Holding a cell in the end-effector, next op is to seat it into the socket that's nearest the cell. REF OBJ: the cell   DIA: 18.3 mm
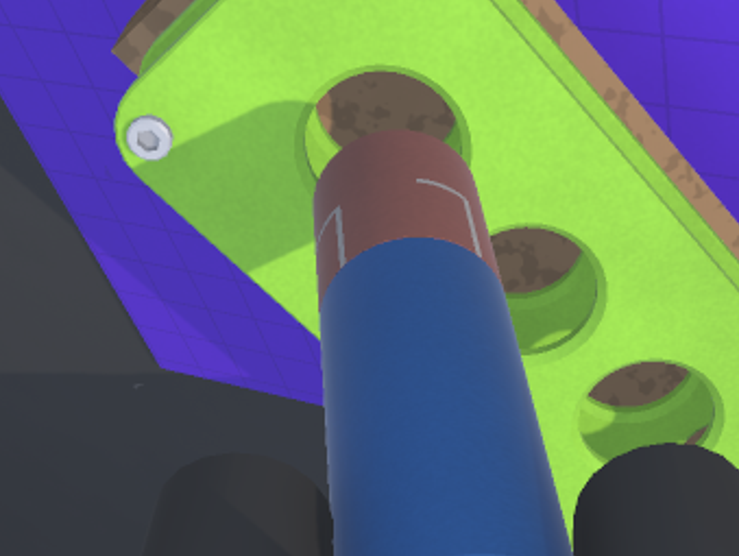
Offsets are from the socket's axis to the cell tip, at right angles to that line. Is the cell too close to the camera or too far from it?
Too close
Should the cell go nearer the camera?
No
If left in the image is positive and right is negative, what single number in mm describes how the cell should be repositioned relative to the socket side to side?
+1.9 mm
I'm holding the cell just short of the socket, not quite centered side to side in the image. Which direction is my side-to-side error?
Rightward.
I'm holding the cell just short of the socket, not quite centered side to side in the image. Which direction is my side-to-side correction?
Leftward.
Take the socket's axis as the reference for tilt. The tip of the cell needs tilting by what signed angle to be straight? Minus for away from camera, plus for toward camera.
-3°
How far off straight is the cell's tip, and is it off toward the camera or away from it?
3°, toward the camera
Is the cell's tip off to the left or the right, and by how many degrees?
The left, 6°
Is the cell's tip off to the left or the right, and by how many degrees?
The left, 6°
